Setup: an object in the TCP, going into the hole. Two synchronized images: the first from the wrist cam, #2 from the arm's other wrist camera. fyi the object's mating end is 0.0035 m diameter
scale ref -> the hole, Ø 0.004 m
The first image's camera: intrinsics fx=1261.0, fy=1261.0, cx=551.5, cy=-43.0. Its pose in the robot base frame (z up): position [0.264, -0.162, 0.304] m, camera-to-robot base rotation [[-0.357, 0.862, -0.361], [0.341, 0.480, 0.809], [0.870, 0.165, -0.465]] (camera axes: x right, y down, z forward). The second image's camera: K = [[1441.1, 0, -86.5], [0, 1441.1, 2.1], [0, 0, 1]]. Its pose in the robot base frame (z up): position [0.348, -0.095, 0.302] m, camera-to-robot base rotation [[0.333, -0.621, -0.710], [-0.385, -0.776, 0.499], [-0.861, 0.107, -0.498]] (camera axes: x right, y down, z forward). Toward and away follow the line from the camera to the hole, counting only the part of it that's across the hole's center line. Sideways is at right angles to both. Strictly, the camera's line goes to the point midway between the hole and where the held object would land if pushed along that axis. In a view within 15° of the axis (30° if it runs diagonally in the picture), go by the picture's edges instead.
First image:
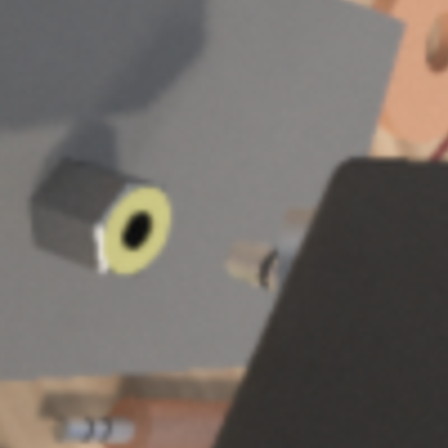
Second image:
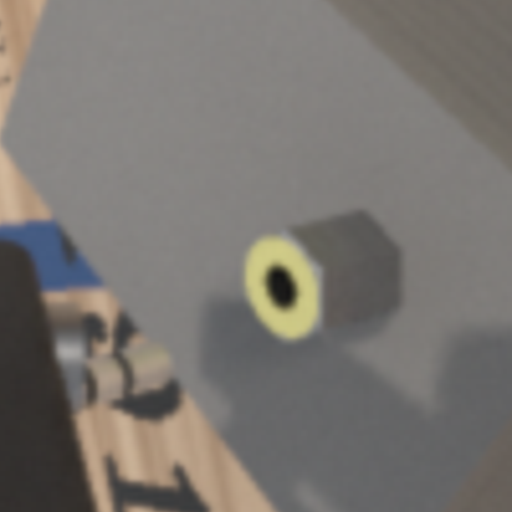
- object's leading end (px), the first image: (236, 255)
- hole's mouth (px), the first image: (137, 230)
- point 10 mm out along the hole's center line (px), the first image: (214, 259)
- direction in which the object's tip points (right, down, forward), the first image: [-0.87, -0.17, 0.46]
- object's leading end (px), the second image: (162, 361)
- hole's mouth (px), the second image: (281, 287)
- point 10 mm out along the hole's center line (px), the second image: (190, 312)
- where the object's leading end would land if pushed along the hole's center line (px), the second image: (294, 321)
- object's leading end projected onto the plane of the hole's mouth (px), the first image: (122, 214)
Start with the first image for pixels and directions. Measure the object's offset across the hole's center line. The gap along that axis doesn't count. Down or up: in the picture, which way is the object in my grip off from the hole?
up
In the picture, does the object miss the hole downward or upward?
It misses upward in the picture.
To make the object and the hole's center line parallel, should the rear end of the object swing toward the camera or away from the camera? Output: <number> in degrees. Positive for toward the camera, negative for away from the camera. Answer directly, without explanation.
0.0
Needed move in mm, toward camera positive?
-2.8 mm
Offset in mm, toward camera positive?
2.8 mm
